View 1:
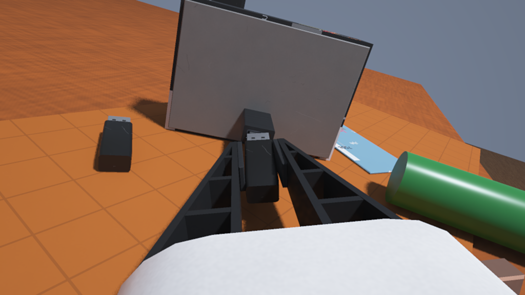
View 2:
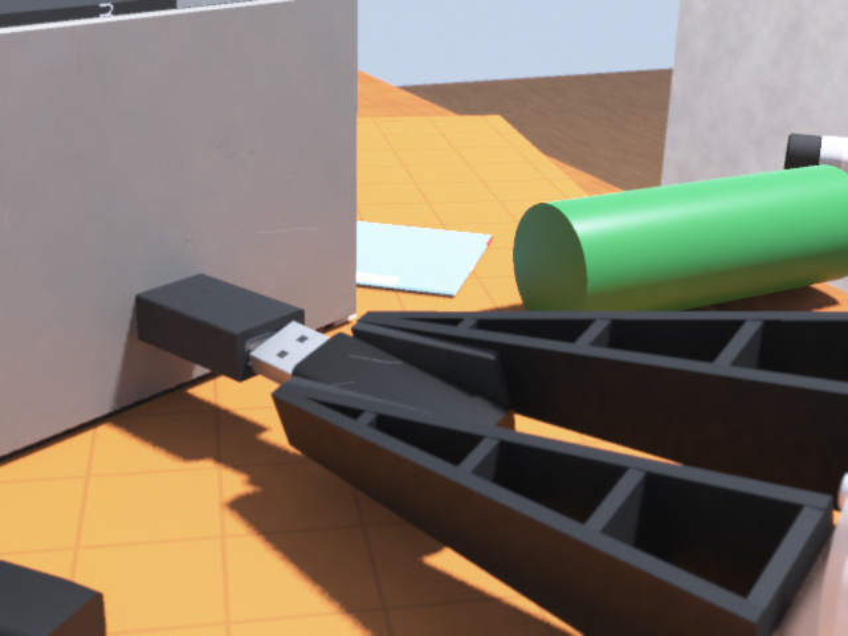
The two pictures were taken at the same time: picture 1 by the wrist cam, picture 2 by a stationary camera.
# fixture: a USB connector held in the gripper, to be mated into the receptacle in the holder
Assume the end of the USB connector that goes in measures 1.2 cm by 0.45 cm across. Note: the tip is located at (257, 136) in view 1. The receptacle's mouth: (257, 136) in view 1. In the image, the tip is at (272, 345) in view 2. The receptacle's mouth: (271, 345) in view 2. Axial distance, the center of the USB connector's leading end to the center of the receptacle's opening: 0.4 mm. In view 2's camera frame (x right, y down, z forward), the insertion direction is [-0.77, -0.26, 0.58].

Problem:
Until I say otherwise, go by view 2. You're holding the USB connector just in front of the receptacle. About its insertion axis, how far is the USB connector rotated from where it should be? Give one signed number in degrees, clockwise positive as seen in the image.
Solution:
-16°
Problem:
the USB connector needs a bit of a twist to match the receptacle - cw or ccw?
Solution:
cw
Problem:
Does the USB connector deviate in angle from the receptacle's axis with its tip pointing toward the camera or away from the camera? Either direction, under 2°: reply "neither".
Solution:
Toward
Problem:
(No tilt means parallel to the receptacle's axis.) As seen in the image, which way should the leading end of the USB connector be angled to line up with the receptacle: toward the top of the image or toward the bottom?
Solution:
bottom
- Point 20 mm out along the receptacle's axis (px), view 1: (259, 152)
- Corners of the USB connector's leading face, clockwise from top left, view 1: (246, 133), (268, 132), (268, 139), (247, 140)
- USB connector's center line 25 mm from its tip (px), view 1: (259, 160)
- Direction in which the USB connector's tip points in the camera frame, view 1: [-0.05, -0.48, 0.87]
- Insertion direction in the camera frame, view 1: [-0.06, -0.42, 0.91]
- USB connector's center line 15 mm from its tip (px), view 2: (330, 373)
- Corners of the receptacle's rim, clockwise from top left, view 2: (247, 343), (294, 324), (295, 347), (248, 366)
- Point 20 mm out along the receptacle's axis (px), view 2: (349, 375)
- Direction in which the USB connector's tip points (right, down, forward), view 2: [-0.77, -0.32, 0.55]
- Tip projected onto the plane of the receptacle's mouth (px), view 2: (271, 345)
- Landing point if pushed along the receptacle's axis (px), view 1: (257, 136)
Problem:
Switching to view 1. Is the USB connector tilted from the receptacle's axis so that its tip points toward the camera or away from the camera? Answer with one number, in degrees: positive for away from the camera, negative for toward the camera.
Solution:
-4
